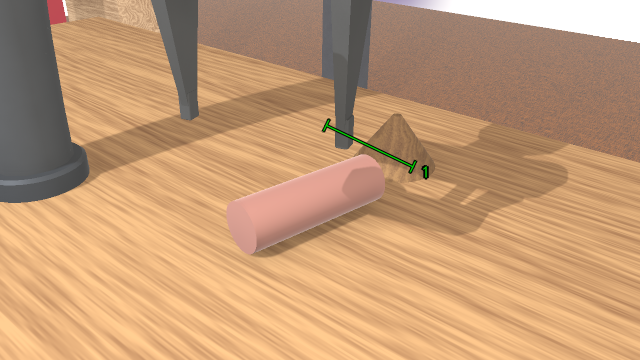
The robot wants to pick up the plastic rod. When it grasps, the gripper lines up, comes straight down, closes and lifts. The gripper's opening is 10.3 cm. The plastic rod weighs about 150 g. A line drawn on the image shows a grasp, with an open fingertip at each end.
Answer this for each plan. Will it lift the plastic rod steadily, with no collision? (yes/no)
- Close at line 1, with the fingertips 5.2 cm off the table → no
